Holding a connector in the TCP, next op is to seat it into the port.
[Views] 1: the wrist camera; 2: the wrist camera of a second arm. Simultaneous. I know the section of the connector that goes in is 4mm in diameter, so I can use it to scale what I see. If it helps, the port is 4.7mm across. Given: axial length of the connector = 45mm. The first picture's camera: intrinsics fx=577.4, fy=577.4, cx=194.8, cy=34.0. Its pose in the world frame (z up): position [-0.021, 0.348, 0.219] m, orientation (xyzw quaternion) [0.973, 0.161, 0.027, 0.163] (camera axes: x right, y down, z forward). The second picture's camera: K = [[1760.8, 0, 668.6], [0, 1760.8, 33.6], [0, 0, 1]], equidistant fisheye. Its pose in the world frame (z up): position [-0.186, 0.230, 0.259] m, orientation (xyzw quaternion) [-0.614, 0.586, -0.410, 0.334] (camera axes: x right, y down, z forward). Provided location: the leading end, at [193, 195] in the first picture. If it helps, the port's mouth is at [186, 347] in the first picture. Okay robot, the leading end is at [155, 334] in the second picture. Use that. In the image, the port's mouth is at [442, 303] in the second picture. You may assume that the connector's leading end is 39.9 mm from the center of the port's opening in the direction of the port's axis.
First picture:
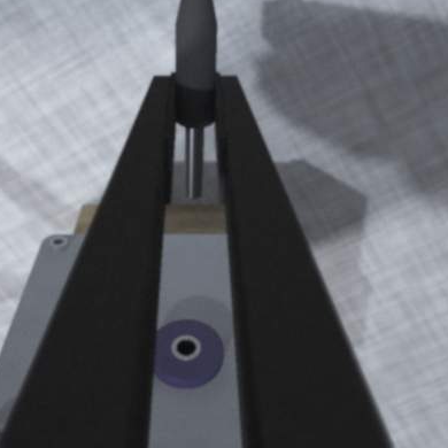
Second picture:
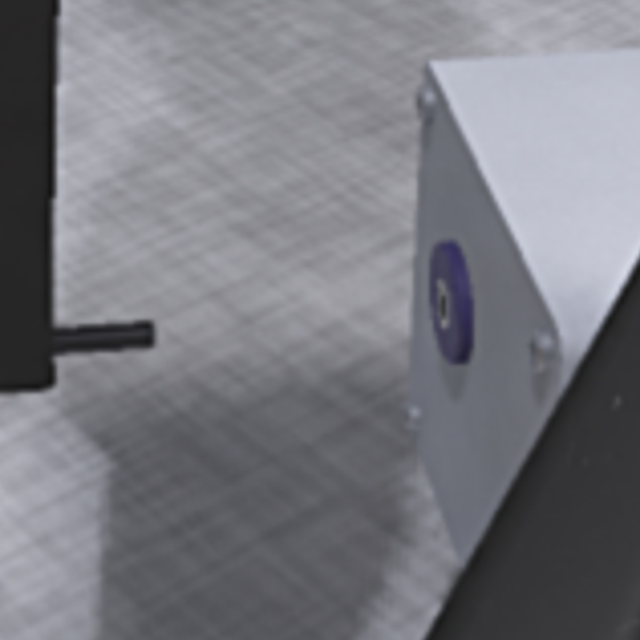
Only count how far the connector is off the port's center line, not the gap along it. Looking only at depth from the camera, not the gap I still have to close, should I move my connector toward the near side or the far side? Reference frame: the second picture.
Toward the near side.
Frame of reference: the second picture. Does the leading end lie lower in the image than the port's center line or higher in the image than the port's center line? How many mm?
0.6 mm lower
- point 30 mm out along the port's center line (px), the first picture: [185, 239]
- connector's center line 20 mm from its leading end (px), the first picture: [195, 110]
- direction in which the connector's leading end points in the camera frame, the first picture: [-0.01, 0.94, 0.33]
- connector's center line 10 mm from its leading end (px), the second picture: [82, 339]
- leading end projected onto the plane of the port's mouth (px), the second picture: [439, 307]
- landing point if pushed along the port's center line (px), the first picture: [193, 340]
